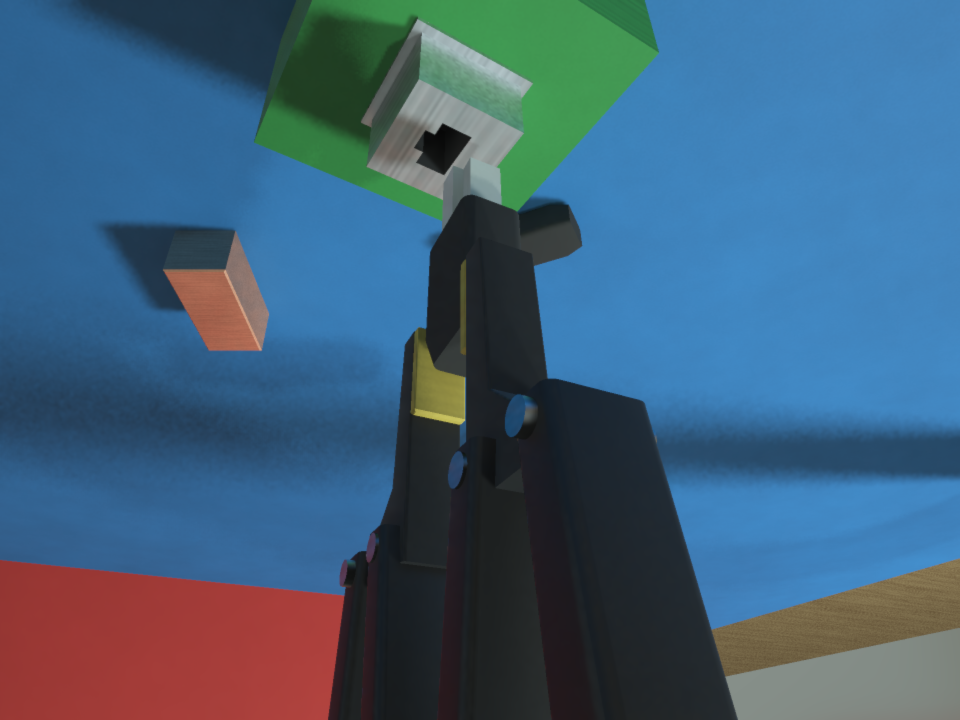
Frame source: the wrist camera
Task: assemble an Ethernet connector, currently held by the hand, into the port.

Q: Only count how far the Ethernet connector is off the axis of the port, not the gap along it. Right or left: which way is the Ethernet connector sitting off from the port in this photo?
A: right
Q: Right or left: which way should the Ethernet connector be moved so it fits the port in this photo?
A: left
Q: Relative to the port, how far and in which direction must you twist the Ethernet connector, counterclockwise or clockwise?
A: Twist it 6° clockwise.
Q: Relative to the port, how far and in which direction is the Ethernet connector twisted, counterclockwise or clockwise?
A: It's twisted 6° counterclockwise.
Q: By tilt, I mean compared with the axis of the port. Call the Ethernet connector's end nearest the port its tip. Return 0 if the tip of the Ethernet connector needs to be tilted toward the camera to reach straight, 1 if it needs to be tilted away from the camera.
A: 0
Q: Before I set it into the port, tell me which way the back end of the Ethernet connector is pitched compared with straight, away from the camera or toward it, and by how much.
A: Toward the camera by 3°
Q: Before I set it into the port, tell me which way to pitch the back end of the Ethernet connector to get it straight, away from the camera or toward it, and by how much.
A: Away from the camera by 3°
